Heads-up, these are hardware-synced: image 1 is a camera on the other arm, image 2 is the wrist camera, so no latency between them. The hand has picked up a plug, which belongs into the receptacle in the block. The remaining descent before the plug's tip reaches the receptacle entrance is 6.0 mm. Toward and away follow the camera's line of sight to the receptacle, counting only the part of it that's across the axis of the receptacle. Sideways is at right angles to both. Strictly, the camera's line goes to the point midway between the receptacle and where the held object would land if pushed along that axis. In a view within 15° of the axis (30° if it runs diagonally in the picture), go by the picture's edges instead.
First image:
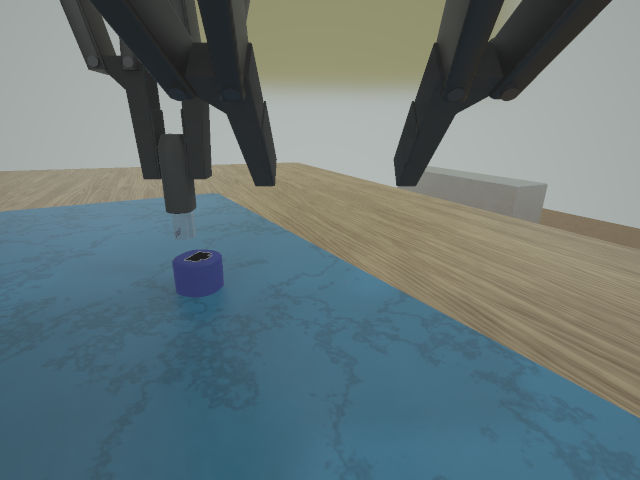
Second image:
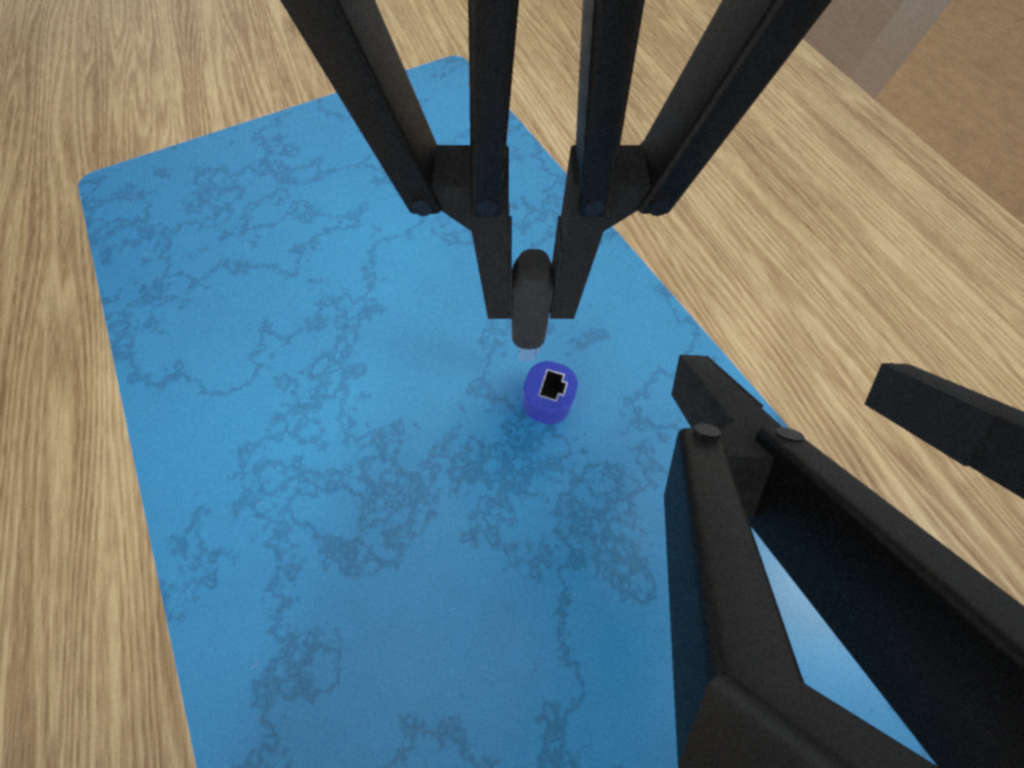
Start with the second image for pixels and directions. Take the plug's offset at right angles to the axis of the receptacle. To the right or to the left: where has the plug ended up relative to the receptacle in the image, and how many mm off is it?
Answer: To the left, 13 mm

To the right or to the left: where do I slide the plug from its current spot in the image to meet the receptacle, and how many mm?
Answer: To the right, 13 mm

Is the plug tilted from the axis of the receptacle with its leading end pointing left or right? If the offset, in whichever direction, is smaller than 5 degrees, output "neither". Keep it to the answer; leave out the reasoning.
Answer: neither

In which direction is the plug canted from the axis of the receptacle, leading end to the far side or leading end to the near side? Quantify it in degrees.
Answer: 0 degrees

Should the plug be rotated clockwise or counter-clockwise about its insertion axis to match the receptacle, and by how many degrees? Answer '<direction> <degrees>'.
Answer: clockwise 18

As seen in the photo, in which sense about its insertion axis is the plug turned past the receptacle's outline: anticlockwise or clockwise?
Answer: anticlockwise

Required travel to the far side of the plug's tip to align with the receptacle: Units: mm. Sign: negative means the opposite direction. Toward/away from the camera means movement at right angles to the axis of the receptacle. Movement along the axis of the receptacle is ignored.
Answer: -12

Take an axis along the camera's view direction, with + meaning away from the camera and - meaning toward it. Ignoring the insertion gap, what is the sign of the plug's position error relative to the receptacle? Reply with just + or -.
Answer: +

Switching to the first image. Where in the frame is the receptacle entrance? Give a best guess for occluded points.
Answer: (198, 256)

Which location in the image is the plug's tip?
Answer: (184, 236)

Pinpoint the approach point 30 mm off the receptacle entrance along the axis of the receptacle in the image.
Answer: (192, 198)

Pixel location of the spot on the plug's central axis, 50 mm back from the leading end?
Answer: (174, 141)

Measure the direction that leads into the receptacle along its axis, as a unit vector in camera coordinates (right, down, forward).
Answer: [-0.01, 0.95, 0.31]

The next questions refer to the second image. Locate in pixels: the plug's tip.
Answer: (526, 348)

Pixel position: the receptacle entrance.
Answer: (551, 384)

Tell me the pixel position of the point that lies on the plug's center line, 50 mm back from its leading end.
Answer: (533, 272)

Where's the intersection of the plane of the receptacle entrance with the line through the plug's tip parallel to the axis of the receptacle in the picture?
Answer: (526, 355)

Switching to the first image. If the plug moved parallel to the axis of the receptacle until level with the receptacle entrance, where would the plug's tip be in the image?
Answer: (186, 247)
